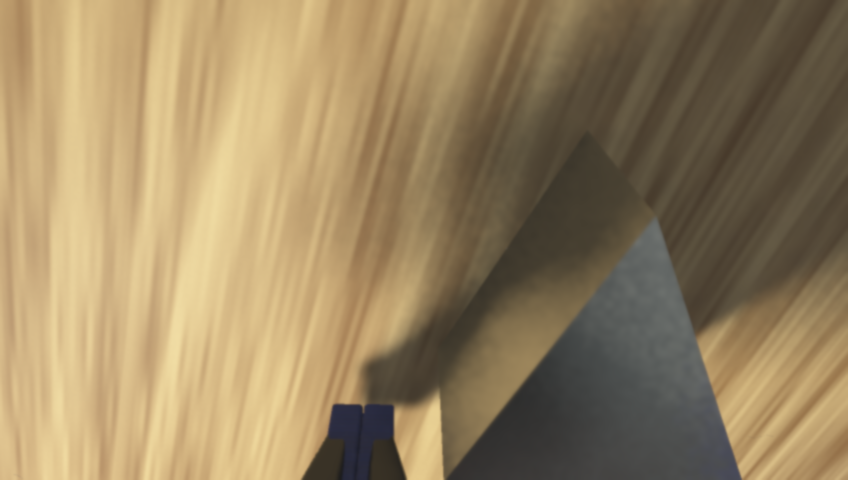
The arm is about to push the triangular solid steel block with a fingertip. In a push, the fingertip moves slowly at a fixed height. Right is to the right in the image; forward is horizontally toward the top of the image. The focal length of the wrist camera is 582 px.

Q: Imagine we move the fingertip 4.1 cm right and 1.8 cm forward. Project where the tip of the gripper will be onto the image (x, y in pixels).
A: (549, 362)

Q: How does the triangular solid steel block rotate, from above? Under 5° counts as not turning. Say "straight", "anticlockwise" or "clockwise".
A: straight

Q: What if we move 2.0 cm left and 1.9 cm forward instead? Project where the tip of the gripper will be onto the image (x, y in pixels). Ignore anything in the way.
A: (265, 360)

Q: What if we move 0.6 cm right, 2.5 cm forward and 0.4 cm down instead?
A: (387, 325)

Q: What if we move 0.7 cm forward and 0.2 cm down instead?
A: (363, 395)
